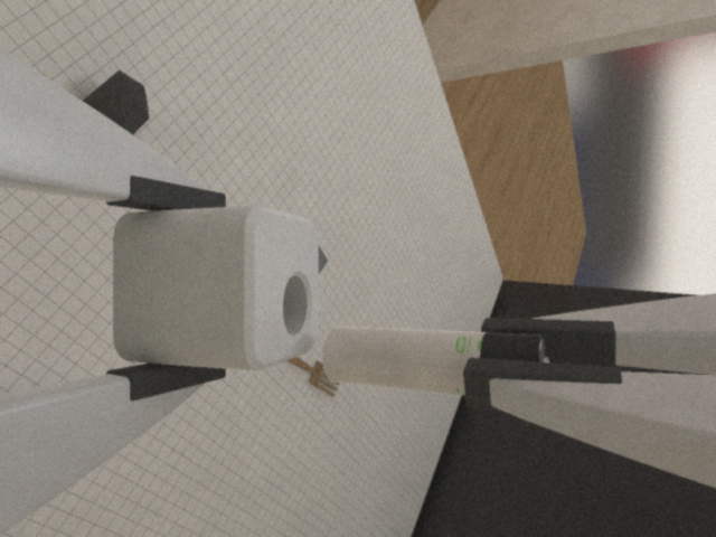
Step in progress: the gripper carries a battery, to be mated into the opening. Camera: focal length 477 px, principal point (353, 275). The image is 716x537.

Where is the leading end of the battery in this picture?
(335, 353)
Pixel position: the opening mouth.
(298, 305)
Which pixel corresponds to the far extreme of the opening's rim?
(310, 307)
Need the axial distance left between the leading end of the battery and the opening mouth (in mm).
7.7 mm
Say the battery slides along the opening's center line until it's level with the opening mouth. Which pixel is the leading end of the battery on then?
(307, 352)
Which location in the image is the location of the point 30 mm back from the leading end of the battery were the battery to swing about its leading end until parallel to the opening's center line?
(452, 360)
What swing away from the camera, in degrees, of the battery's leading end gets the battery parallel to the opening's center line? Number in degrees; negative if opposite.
-7
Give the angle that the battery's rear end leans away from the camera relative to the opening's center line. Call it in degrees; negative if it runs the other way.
-7
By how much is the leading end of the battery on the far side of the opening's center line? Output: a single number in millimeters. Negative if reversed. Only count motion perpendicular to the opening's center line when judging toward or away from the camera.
+7.3
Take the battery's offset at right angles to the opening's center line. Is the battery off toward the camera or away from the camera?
away from the camera
